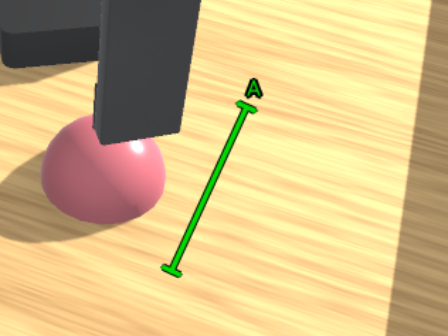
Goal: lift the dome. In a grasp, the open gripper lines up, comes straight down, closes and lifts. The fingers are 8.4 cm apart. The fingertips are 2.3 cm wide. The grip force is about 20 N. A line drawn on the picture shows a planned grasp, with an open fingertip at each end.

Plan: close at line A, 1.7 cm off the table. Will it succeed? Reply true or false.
false
